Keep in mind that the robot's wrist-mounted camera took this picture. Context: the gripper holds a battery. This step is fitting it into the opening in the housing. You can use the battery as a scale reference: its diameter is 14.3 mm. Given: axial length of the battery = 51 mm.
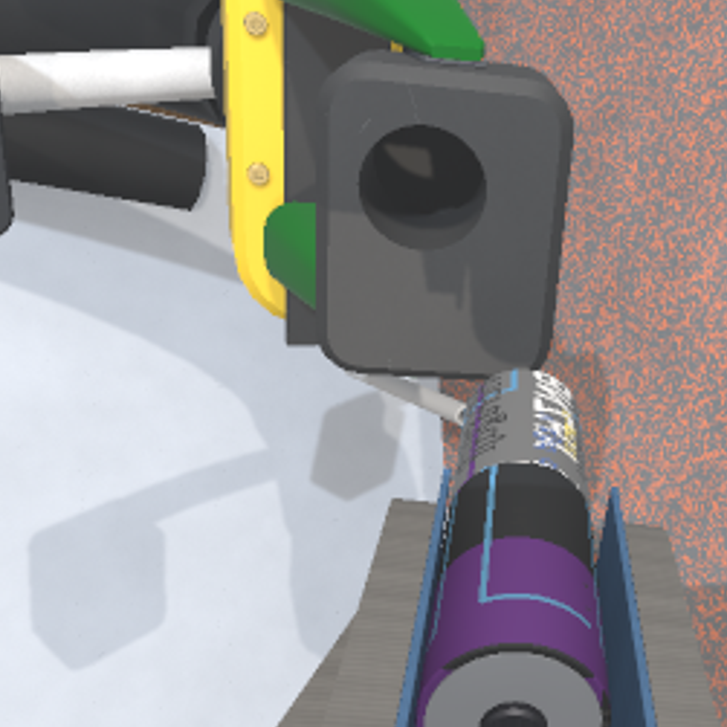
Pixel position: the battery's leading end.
(522,421)
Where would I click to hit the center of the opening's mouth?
(423,189)
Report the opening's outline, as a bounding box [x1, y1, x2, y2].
[358, 124, 486, 250]
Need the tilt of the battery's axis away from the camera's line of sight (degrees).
26
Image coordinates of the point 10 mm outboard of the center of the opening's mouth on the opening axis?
(419,207)
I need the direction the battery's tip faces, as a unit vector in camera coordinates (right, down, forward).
[-0.06, -0.38, 0.92]
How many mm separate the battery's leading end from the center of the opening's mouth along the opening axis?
Can't tell exactly when looking along the axis: roughly 13 to 27 mm. A side view would help.
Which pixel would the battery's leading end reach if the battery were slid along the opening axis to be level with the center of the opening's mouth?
(515,357)
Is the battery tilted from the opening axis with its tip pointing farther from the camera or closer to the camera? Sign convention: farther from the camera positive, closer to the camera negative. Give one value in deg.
0
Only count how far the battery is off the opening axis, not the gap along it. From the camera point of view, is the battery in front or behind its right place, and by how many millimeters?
Behind, 23.7 mm
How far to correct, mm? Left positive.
12.8 mm
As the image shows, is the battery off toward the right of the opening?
Yes
